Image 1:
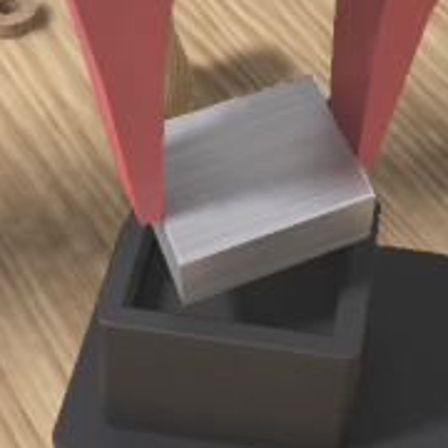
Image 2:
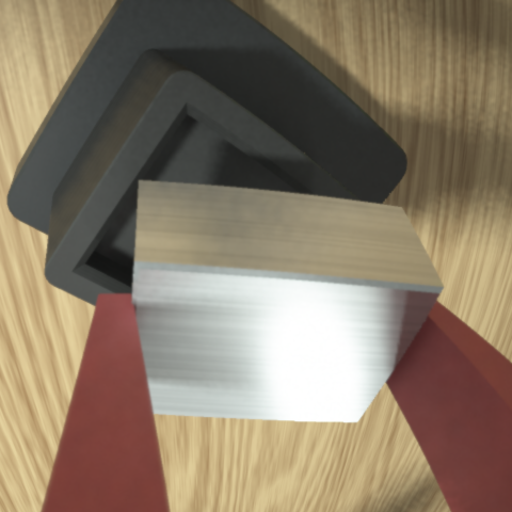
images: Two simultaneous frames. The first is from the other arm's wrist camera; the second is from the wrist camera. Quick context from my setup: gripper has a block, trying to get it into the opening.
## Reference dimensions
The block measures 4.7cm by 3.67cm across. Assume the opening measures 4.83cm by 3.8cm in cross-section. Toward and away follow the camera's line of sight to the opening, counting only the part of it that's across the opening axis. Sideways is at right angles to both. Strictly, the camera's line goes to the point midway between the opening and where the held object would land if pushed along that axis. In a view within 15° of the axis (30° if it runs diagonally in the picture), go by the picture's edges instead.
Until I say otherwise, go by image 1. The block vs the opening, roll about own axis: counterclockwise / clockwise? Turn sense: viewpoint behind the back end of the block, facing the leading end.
counterclockwise
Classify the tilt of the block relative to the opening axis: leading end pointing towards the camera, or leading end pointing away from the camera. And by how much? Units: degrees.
away, 14 degrees
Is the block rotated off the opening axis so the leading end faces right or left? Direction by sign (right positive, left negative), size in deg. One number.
+2
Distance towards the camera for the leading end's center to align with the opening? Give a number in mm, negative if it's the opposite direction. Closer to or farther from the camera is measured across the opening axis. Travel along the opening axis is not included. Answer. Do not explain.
+3.7
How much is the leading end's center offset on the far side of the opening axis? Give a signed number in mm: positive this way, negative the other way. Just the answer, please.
+3.7
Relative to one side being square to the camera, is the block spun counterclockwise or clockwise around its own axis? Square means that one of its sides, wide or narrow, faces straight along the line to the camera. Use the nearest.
counterclockwise
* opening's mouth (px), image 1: [246, 255]
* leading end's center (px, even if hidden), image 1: [250, 208]
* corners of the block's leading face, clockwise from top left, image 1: [137, 180], [309, 122], [365, 236], [186, 303]
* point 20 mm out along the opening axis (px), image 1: [248, 199]
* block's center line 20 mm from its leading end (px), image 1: [250, 165]
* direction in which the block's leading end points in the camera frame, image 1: [-0.07, 0.59, 0.81]
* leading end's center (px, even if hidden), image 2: [257, 270]
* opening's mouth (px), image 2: [228, 252]
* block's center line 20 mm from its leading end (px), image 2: [272, 354]
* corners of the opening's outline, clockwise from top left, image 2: [189, 116], [356, 239], [253, 355], [84, 268]
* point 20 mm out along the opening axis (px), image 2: [255, 305]
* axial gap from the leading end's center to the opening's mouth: 13.1 mm
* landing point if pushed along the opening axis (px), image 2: [239, 239]
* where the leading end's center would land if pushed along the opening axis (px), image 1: [248, 244]
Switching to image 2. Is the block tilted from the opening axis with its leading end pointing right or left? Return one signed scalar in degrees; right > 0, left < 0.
+13
